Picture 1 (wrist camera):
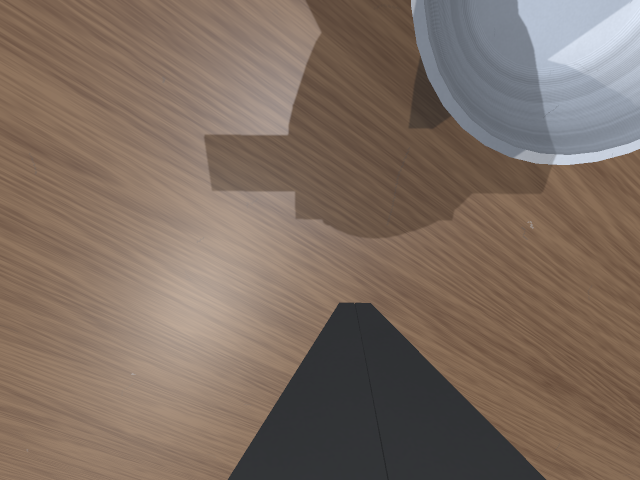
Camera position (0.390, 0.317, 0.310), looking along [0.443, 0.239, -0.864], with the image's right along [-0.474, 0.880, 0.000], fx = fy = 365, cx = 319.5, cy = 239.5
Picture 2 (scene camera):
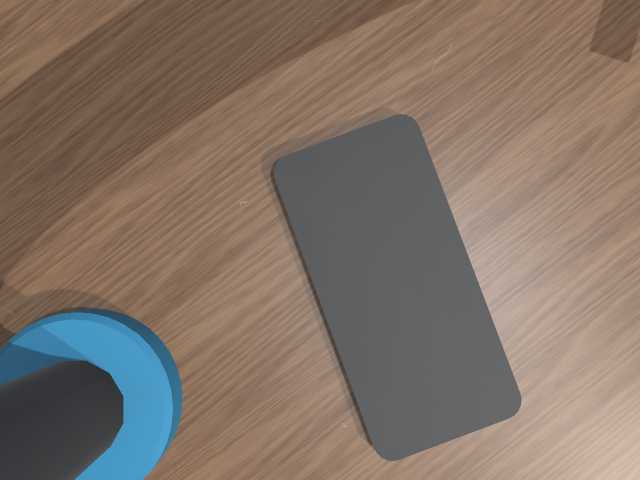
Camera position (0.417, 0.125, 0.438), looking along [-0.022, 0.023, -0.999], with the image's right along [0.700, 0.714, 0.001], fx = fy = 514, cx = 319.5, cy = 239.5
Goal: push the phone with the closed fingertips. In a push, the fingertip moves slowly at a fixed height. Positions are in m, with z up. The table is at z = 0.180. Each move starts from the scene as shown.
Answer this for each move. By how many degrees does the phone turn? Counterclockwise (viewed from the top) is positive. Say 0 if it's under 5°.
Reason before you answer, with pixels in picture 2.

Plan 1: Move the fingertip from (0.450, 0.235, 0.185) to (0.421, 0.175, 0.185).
Center of mass: (395, 285)
Path: (524, 149) to (395, 191)
Looking along the push, its line passes 0.044 m right of the center of mass.
Pushing on the right turns it counterclockwise.
Answer: 16

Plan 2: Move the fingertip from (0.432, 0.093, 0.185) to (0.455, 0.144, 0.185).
Center of mass: (395, 285)
Path: (292, 324) to (400, 284)
The line of the push goes through the center of mass.
That leaves almost no lever to turn it.
Answer: 0
